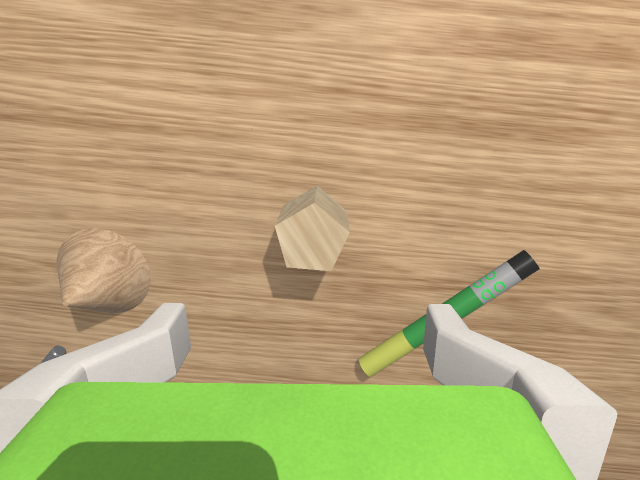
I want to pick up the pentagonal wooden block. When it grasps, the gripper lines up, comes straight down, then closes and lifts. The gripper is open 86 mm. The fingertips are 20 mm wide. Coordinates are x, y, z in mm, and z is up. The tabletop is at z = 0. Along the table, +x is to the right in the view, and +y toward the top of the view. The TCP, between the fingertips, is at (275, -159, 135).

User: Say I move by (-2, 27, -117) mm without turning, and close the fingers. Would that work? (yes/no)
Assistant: no

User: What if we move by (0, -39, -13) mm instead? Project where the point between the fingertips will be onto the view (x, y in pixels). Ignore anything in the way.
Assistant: (308, 389)

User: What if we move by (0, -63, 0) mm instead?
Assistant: (307, 458)
